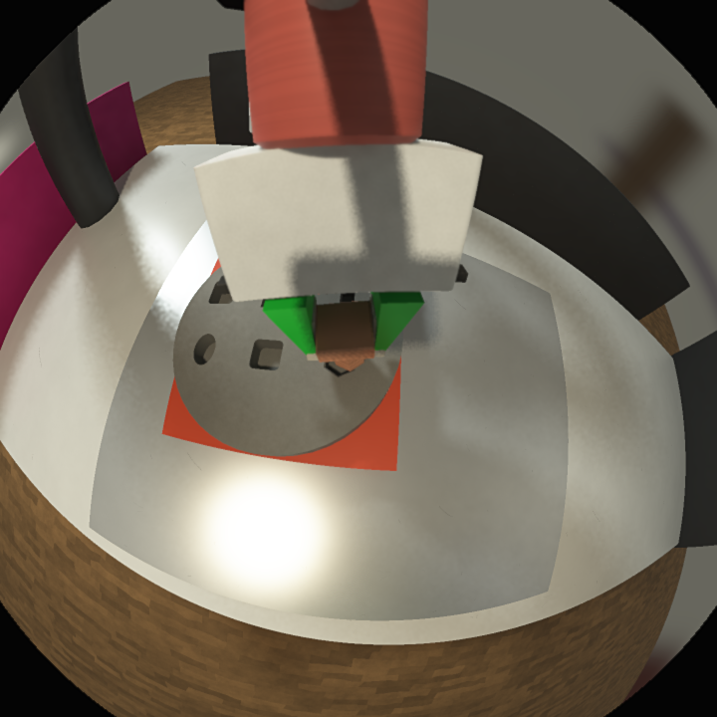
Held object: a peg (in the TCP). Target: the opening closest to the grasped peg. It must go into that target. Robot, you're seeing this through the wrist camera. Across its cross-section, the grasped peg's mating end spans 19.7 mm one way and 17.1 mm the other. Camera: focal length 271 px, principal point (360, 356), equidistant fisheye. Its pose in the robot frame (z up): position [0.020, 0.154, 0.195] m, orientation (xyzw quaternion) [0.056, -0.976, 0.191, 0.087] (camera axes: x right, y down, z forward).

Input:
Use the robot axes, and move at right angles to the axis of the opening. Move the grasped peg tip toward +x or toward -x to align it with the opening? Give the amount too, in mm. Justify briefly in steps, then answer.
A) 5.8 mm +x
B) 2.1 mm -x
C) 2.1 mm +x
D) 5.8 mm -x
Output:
Move to the right ≈ -6.1 mm, along [-0.97, -0.16, 0.16]
Move away from the viewer ≈ -0.5 mm, along [0.16, -0.99, -0.03]
x: -6.1 × -0.97 + -0.5 × 0.16 = 5.8 mm
So: A
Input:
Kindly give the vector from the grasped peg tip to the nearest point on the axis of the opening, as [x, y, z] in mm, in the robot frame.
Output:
[5.8, 1.5, -1.0]
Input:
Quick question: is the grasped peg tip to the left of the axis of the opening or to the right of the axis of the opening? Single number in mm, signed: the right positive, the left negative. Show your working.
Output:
Leading end at (349, 356), opening at (339, 360)
Gap along the axis ≈ 3.9 mm
Pushed straight in, it lands at (349, 359)
Its miss has a component of 9.7 px to the right
Scale that way ≈ 1.6 px/mm
Offset = 9.7 / 1.6 = 6.1 mm
So: 6.1
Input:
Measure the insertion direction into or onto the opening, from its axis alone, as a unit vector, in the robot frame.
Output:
[-0.16, 0.00, -0.99]
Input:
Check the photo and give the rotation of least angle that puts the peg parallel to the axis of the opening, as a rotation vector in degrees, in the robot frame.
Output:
[0, -4, 0]
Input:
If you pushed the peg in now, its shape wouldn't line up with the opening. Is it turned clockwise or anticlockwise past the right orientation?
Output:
It's turned anticlockwise past it.
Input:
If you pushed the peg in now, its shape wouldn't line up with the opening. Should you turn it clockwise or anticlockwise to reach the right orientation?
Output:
Turn it clockwise.
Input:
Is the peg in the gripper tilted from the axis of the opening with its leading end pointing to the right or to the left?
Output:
right
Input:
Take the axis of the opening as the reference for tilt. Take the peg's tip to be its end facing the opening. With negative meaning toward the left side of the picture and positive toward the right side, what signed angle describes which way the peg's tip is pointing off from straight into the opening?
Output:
+4°
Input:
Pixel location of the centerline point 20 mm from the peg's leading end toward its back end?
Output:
(346, 342)
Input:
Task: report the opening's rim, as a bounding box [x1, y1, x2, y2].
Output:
[325, 346, 354, 375]
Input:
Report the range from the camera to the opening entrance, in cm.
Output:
16.9 cm
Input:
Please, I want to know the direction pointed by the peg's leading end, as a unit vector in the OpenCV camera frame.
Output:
[0.04, 0.39, 0.92]
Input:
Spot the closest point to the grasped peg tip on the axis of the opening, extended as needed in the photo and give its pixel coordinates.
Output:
(339, 358)
